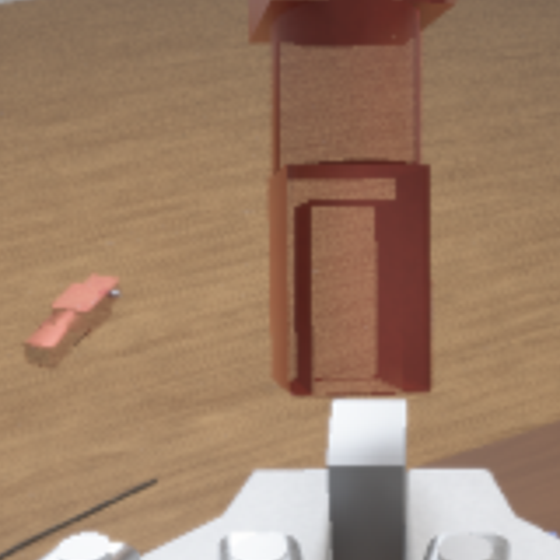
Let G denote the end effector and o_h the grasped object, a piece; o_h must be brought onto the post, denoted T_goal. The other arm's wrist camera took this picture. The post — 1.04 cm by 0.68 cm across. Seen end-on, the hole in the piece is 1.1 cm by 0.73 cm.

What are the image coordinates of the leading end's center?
(346, 386)
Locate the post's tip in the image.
(367, 431)
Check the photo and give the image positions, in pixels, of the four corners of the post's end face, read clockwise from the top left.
(333, 400), (405, 399), (404, 465), (326, 465)
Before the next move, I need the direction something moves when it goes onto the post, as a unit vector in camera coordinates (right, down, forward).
[0.00, 0.78, 0.62]
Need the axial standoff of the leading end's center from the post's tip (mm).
6.9 mm
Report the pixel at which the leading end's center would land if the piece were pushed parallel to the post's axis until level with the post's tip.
(349, 451)
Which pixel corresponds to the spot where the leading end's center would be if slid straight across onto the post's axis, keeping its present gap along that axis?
(365, 366)
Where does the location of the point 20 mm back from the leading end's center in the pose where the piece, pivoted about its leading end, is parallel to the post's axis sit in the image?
(338, 166)
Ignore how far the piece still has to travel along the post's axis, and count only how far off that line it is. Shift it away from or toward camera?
Away
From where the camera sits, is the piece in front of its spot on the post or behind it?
in front
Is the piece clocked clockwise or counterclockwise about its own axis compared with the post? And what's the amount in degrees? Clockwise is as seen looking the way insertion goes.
Counterclockwise, 13.5°
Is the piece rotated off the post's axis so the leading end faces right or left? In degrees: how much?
Left, 1.3°
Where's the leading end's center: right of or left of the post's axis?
Left
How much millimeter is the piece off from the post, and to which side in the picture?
1.7 mm to the left
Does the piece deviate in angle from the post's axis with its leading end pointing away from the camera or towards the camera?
Towards
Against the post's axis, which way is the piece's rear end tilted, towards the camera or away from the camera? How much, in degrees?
Away, 26.4°
